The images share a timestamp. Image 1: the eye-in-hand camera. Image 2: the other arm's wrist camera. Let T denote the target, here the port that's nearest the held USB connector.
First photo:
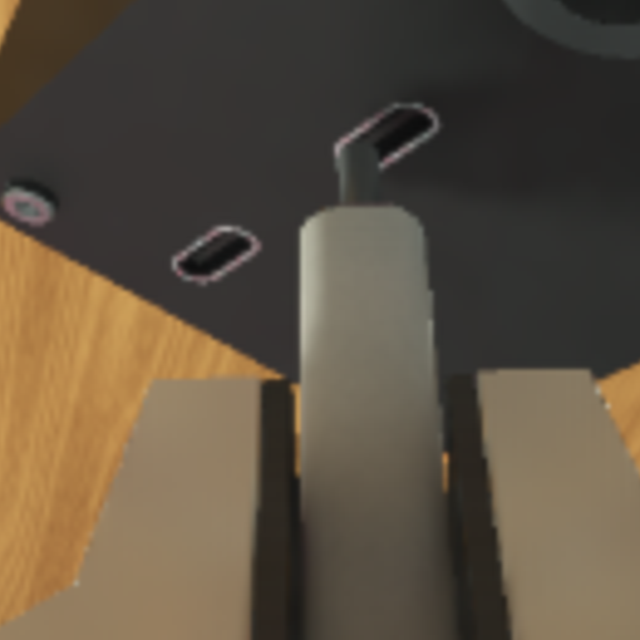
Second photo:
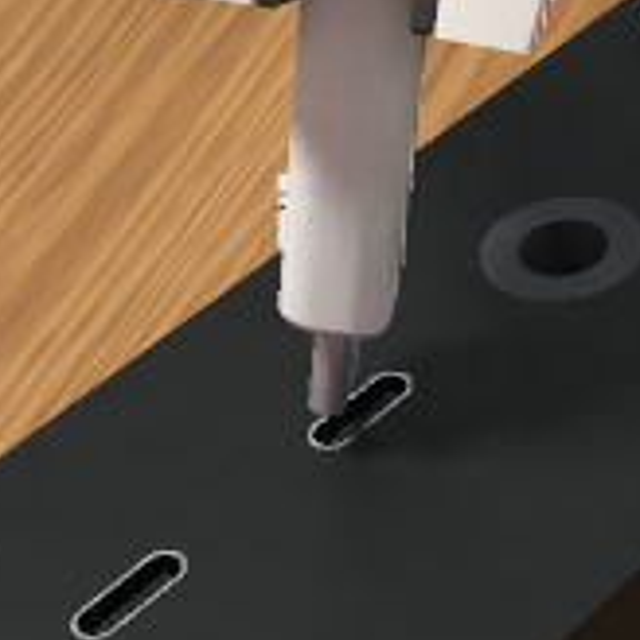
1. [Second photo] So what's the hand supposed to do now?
Swing the held USB connector's back end 17 degrees left and 8 degrees to the near side, pivoting on its tip. Roll it 37 degrees clockwise, as seen from its back end. Move the held USB connector 1.5 mm right and 1.0 mm to the far side. Then slide it straight in.
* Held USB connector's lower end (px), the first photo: (359, 188)
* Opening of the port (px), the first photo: (386, 136)
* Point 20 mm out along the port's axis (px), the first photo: (315, 425)
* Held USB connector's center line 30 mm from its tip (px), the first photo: (379, 618)
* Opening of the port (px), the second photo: (360, 410)
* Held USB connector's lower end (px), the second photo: (333, 389)
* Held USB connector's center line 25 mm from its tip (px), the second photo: (362, 40)
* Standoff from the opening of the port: 3.2 mm
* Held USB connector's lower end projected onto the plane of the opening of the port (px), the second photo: (342, 423)
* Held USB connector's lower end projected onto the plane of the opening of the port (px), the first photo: (370, 146)

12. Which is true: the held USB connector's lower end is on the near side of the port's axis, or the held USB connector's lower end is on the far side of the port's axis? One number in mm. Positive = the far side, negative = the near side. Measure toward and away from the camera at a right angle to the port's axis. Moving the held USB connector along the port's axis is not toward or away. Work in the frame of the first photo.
1.5
